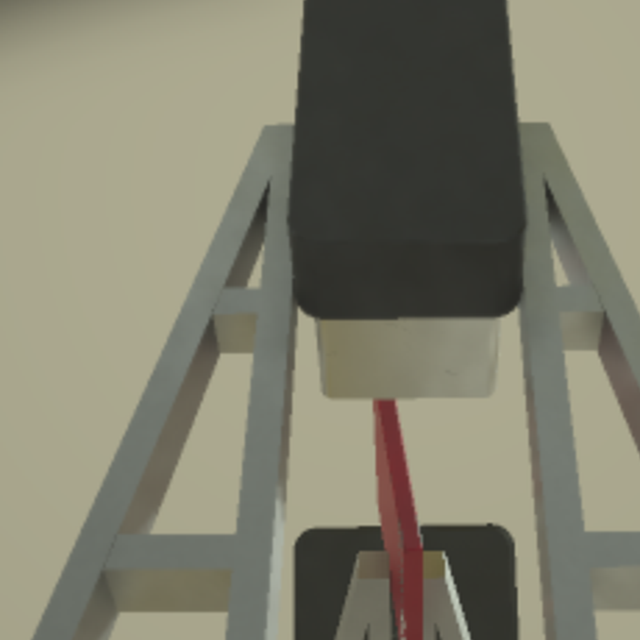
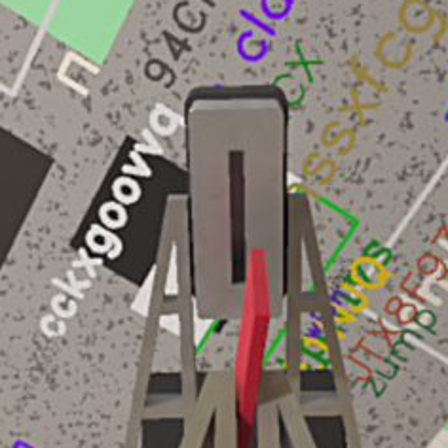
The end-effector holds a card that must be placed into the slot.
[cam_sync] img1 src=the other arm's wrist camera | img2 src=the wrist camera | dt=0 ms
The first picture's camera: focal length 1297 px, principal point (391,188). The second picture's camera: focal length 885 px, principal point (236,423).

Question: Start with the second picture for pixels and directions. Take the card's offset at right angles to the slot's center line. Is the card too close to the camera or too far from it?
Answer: Too far

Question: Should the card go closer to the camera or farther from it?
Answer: Closer

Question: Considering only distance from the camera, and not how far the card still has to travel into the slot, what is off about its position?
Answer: It is too far from the camera

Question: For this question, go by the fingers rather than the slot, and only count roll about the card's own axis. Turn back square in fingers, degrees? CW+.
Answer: -9°

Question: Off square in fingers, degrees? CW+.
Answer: +9°

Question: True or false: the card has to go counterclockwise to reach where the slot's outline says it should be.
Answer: True.

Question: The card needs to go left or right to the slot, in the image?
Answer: Left

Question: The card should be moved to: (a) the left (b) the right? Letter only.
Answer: a
